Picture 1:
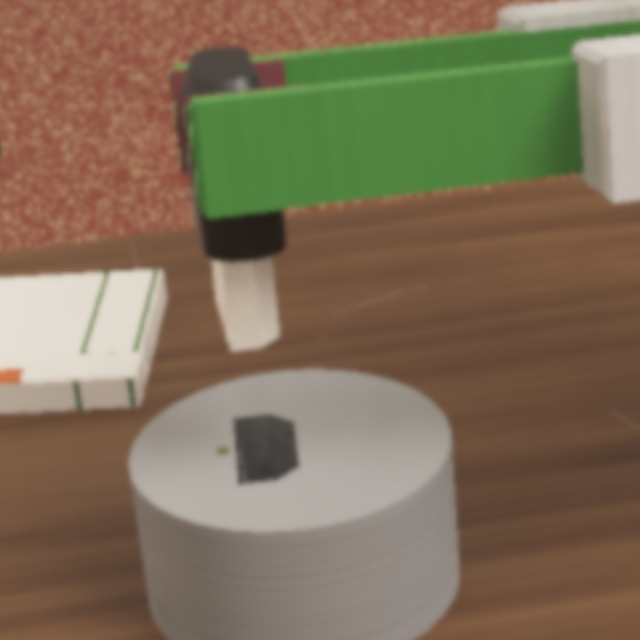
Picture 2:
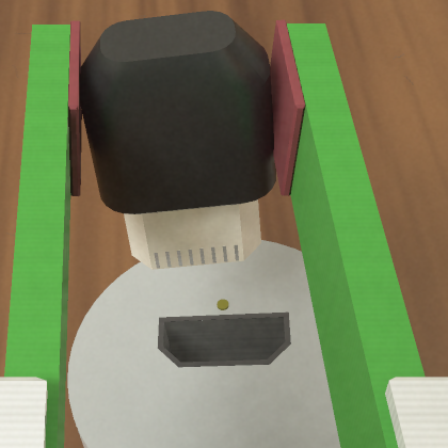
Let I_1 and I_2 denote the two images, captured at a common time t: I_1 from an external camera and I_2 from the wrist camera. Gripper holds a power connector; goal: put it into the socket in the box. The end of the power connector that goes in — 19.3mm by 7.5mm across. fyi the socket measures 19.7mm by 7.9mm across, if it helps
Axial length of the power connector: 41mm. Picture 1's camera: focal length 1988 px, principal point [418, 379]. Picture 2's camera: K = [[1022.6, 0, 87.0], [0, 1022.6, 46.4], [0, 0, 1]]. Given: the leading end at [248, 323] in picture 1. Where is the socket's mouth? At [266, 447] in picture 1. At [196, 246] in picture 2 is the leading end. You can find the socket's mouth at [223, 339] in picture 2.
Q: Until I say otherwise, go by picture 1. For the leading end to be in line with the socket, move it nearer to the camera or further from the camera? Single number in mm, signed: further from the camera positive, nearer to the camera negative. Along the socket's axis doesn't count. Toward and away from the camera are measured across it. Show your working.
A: Picture 1: leading end at [248, 323], socket at [266, 447]
Picture 2: leading end at [196, 246], socket at [223, 339]
Let g be the gap along the axis, d the offset away from picture 1's camera, and s the offset to the right in picture 1
s ≈ -0.6 mm
In picture 1 it looks 18.9 mm out along the axis: 0.87 g + 0.49 d = 18.9
In picture 2 it looks -1.5 mm across the axis (right is positive): 0.99 d - 0.14 s = -1.5
Solving: g = 22.6 mm, d = -1.6 mm
Final answer: 1.6

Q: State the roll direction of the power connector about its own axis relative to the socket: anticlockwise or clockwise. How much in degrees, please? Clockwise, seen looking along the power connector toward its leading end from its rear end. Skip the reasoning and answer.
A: 5° anticlockwise

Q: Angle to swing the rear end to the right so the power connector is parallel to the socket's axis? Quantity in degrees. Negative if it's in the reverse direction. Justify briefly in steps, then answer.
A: Leading end at [248, 323]
30 mm back along its center line: [229, 134]
If it were straight, that would be at [227, 137]
The difference has a component of 2.1 px to the right
At about 6.96 px/mm, that's 2.1 / 6.96 = 0.3 mm
Its rear end leans asin(0.3 / 30) = 1° that way, so its leading end points to the left
Final answer: -1

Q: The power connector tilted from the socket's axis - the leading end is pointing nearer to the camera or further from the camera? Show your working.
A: Leading end at [248, 323]
30 mm back along its center line: [229, 134]
If it were straight, that would be at [227, 137]
The difference has a component of 2.7 px further from the camera
At about 2.45 px/mm, that's 2.7 / 2.45 = 1.1 mm
Its rear end leans asin(1.1 / 30) = 2° that way, so its leading end points nearer to the camera
Final answer: Nearer
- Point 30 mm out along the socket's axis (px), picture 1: [247, 274]
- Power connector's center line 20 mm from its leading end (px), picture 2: [183, 151]
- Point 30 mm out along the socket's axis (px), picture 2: [200, 215]
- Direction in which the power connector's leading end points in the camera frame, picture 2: [0.16, 0.77, 0.62]
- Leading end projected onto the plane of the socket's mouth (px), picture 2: [213, 337]
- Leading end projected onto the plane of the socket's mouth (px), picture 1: [262, 452]

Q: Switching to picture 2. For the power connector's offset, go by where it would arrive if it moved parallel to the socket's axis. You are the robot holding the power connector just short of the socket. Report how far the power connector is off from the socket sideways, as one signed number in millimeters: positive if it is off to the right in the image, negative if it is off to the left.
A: -1.5 mm

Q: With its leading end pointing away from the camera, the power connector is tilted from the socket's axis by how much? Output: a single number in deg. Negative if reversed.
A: 1
